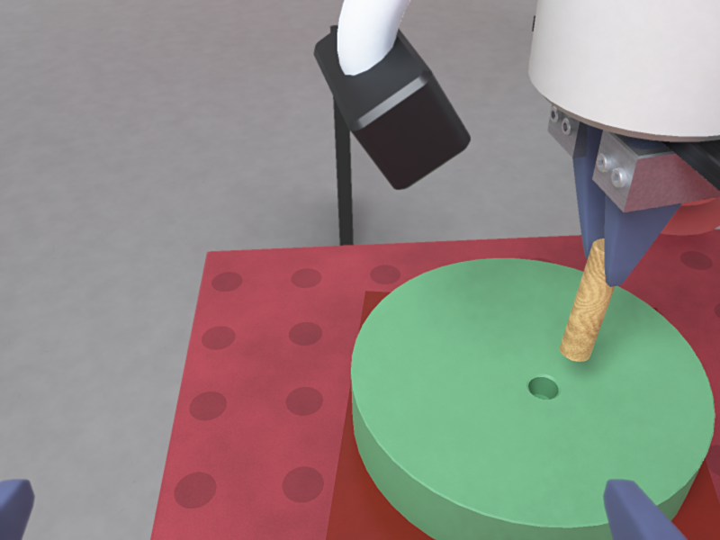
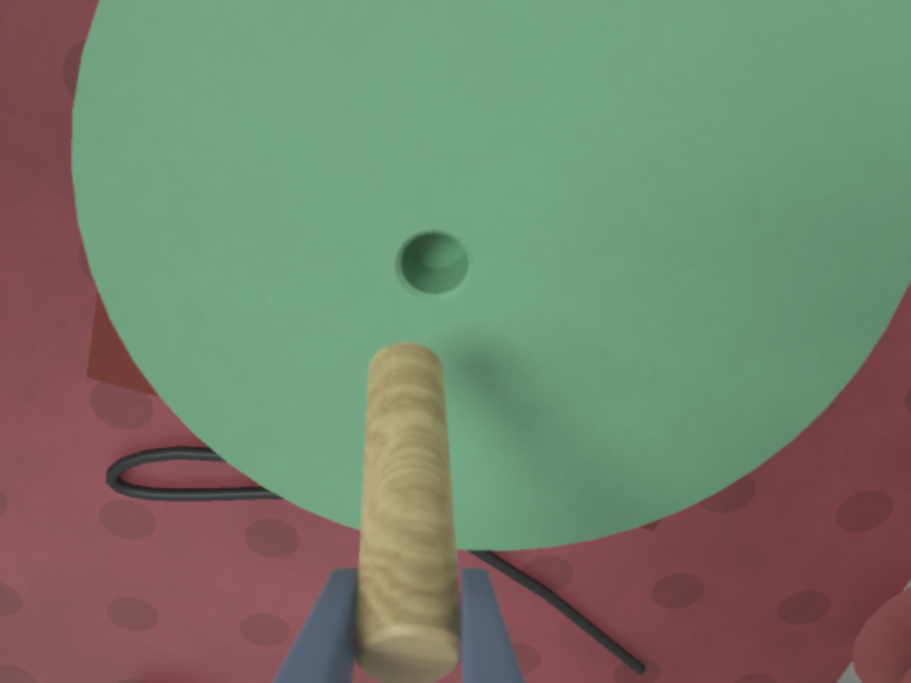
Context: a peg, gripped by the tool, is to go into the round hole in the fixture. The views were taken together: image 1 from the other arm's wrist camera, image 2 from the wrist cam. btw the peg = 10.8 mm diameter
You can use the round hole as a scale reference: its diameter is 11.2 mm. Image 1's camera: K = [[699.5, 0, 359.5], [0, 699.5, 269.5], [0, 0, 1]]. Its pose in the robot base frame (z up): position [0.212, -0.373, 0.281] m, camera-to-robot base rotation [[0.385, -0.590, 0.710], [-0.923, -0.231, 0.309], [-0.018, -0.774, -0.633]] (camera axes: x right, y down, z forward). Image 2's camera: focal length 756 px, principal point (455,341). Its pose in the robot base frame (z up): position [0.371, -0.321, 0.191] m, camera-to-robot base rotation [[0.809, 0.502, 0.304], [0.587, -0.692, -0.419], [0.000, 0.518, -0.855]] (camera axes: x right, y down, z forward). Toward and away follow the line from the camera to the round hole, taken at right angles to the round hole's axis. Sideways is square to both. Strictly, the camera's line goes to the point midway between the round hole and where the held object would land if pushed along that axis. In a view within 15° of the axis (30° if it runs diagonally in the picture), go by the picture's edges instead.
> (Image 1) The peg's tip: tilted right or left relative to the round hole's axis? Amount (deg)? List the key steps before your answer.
Tip at (574,352)
30 mm back along its center line: (597,284)
If it were straight, that would be at (590,288)
The difference has a component of 5.9 px right
At about 3.19 px/mm, that's 5.9 / 3.19 = 1.8 mm
Its back end leans asin(1.8 / 30) = 3° that way, so its tip points left
Answer: left, 3 deg
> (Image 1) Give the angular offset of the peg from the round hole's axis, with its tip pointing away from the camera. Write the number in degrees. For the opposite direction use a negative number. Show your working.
If it were straight, the peg would be seen about 46° from end-on
It's seen about 53° from end-on
Its back end leans 53 - 46 = 7° farther from the camera, so its tip points closer to the camera
Answer: -7
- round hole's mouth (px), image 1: (543,386)
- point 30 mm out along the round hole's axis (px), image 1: (556,329)
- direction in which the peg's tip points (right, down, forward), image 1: [-0.08, 0.82, 0.56]
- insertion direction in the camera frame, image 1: [0.02, 0.77, 0.63]
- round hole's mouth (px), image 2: (434,266)
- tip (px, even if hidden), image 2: (406,369)
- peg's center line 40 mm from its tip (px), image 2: (409,615)
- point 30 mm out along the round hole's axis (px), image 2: (428,366)
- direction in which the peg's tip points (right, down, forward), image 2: [-0.06, -0.61, 0.79]
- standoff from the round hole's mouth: 20.2 mm
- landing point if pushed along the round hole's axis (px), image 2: (412,303)
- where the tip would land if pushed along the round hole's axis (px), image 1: (564,390)
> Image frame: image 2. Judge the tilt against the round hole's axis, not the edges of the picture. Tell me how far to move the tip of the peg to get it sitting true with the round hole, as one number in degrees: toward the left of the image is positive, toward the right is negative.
-4°
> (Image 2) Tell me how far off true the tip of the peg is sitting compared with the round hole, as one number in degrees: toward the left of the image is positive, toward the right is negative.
4°
